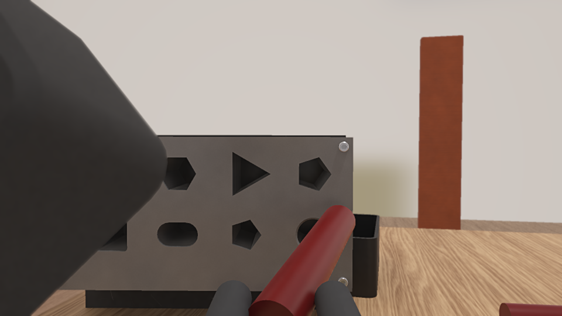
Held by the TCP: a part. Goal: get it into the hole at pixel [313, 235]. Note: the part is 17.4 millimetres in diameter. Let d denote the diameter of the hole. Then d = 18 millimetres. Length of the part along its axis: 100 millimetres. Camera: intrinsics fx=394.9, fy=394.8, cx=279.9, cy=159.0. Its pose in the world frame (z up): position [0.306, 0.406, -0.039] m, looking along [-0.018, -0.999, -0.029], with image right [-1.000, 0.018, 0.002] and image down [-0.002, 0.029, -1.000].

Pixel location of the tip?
[339, 220]

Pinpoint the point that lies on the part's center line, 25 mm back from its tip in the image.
[328, 237]

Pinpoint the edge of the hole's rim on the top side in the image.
[313, 219]

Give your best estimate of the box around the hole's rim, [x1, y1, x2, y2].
[297, 219, 329, 250]

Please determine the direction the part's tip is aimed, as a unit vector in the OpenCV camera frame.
[0.34, -0.17, 0.93]

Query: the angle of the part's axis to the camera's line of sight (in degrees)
22°

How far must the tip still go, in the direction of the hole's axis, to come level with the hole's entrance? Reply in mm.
Can't tell exactly when looking along the axis: probably 7 to 31 mm. A side view would help.

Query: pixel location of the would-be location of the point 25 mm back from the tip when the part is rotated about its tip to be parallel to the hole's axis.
[346, 230]

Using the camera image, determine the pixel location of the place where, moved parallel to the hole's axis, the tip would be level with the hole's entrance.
[335, 216]

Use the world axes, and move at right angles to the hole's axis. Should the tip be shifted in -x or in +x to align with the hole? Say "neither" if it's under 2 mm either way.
+x

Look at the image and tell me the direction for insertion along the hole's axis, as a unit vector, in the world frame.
[-0.03, -1.00, 0.00]

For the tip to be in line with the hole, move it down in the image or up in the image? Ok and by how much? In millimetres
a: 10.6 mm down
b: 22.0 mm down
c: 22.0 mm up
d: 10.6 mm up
a

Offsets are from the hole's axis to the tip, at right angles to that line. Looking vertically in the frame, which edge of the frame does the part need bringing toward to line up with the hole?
The bottom edge

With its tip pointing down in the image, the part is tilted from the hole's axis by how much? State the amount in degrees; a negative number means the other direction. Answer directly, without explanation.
-8

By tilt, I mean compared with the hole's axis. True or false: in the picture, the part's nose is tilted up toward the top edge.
True

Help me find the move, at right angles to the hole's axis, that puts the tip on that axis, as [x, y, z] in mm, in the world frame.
[12.7, -0.4, -10.6]

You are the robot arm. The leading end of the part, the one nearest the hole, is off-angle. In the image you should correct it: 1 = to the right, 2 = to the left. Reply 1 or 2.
2

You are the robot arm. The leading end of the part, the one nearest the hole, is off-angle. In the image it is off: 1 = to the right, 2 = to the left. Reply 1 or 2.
1

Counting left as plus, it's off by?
-12.8 mm
